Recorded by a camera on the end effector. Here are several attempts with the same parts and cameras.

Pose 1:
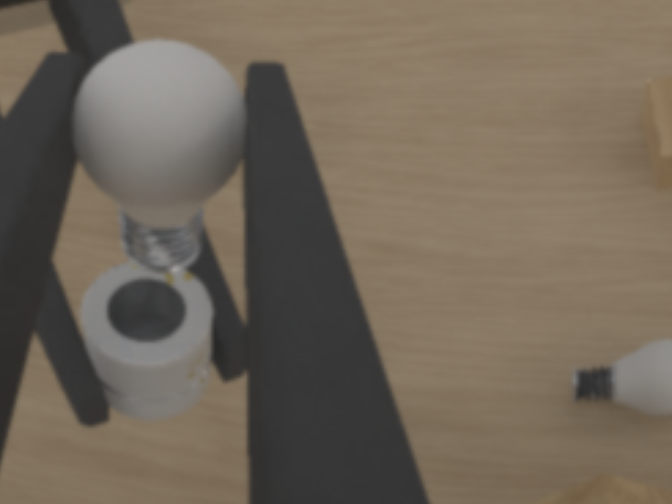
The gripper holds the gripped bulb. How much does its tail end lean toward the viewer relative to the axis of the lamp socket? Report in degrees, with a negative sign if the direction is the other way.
-1

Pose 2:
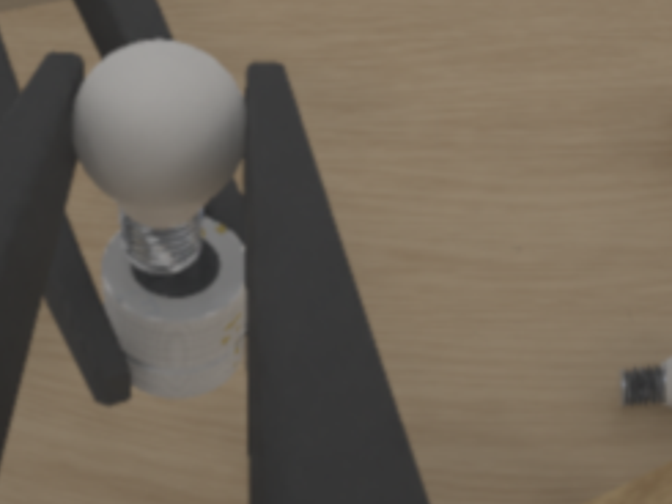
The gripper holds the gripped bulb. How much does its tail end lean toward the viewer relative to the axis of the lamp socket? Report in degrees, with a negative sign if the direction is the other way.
3
